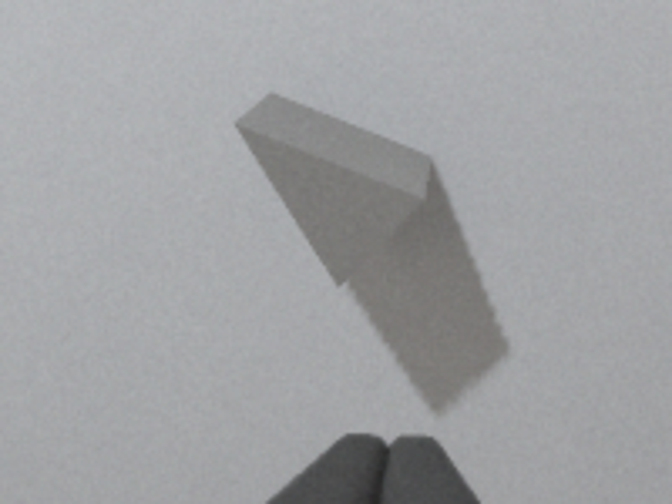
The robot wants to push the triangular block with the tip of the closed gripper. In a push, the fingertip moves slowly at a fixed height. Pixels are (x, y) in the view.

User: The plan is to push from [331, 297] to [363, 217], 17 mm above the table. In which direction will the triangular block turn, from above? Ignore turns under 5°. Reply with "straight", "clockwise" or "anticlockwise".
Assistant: anticlockwise
